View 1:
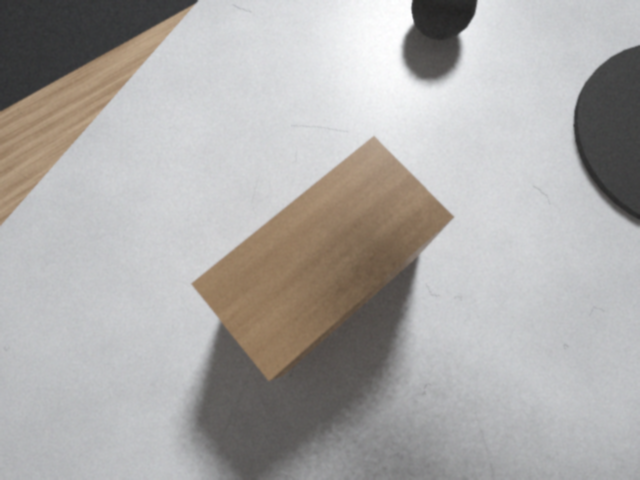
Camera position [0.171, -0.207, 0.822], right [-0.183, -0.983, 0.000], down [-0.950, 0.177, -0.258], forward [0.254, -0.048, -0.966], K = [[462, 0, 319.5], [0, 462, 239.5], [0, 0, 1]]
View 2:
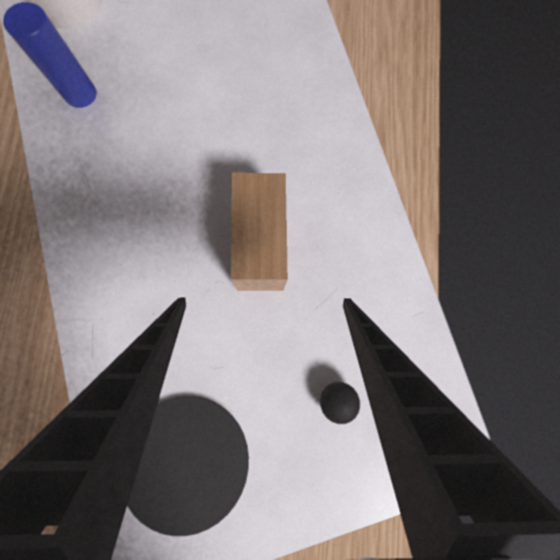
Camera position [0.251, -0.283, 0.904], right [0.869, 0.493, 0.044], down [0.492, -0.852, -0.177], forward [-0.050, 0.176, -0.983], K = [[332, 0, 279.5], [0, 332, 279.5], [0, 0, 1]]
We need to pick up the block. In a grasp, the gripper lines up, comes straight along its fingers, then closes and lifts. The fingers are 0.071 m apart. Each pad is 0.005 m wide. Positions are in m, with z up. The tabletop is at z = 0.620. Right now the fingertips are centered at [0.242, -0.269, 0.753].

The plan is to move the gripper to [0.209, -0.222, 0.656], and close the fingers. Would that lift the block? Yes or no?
Yes

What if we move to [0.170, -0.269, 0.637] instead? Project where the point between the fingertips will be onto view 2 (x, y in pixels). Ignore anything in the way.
[187, 273]

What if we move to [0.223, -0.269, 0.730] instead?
[234, 289]

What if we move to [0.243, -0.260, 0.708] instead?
[274, 299]

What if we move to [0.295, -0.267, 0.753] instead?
[369, 358]

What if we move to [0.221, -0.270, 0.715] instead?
[231, 292]

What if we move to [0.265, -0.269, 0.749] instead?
[307, 327]

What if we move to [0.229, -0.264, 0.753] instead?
[246, 279]

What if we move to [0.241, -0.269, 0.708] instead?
[263, 309]
